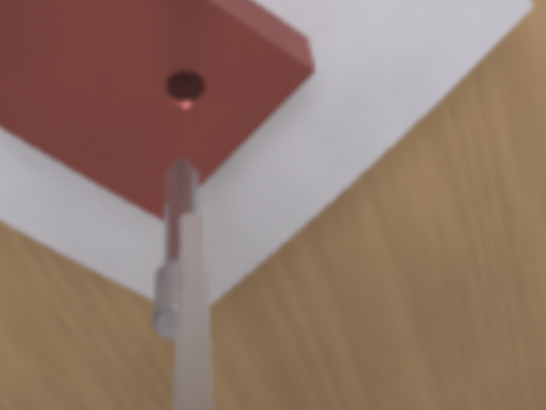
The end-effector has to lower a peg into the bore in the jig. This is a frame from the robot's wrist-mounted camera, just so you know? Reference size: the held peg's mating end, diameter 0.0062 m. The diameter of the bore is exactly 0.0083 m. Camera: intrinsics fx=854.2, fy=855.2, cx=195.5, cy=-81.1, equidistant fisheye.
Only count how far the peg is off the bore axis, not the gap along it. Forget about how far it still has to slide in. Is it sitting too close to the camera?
No
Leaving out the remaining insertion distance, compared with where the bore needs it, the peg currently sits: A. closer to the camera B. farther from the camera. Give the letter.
B
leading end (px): (181, 163)
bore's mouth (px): (185, 88)
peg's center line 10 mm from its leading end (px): (181, 195)
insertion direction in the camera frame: [-0.01, -0.39, 0.92]
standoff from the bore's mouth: 15.8 mm
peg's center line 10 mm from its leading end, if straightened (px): (181, 195)
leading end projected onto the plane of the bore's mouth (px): (182, 117)
